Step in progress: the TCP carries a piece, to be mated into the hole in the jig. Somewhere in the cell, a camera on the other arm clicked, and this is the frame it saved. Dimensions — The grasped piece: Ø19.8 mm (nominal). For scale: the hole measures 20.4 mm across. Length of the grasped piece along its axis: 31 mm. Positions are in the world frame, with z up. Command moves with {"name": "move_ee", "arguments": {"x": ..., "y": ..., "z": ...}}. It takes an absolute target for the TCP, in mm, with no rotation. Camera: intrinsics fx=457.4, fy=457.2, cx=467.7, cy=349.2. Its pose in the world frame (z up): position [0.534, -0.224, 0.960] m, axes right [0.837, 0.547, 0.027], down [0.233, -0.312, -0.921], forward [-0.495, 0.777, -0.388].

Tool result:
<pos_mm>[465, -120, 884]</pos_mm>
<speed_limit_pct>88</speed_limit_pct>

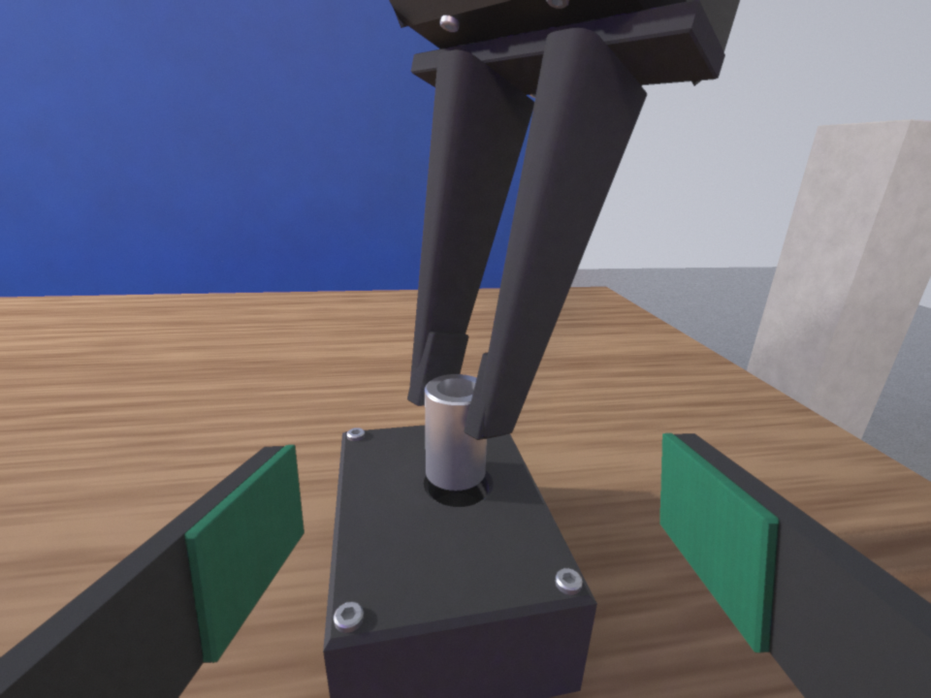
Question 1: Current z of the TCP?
884
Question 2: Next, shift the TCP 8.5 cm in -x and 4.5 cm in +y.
{"name": "move_ee", "arguments": {"x": 380, "y": -75, "z": 884}}
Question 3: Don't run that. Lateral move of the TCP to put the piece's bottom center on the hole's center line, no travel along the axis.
{"name": "move_ee", "arguments": {"x": 467, "y": -121, "z": 884}}
